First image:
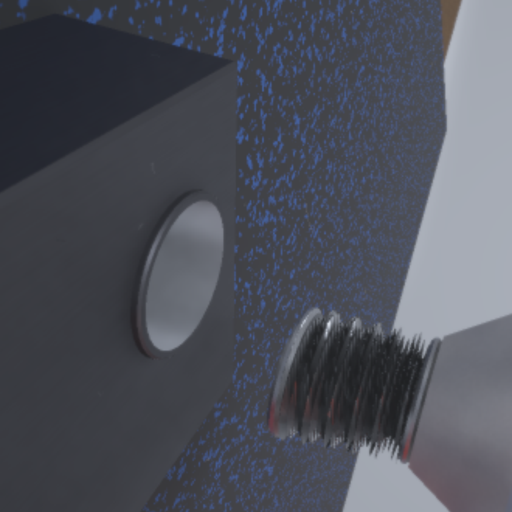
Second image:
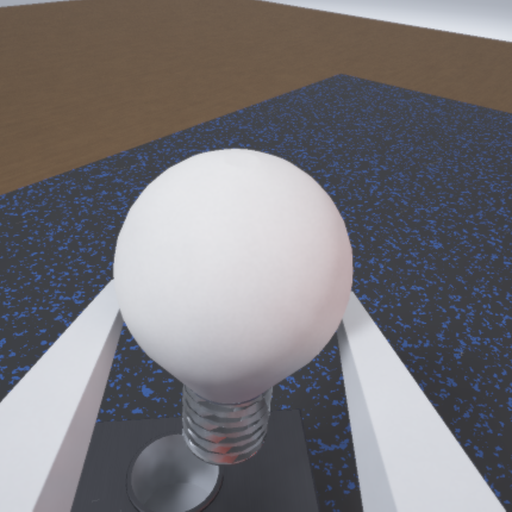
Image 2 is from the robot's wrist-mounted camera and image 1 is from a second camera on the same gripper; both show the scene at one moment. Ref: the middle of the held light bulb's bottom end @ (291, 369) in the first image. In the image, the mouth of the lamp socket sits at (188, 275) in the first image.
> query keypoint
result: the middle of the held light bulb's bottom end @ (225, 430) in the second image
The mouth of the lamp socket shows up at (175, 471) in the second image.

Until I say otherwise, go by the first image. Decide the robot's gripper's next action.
Shift the held light bulb 12.7 mm up in the image and 9.1 mm towards the camera. Then guide it straight in.
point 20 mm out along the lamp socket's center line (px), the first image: (303, 301)
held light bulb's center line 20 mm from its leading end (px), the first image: (396, 393)
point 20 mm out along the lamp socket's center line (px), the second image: (173, 428)
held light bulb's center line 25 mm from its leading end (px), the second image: (228, 369)
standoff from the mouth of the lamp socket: 19.2 mm
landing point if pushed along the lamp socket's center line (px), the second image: (224, 471)
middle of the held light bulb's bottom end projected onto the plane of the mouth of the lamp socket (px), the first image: (186, 347)
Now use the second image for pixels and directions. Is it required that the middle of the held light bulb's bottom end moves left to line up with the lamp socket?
yes
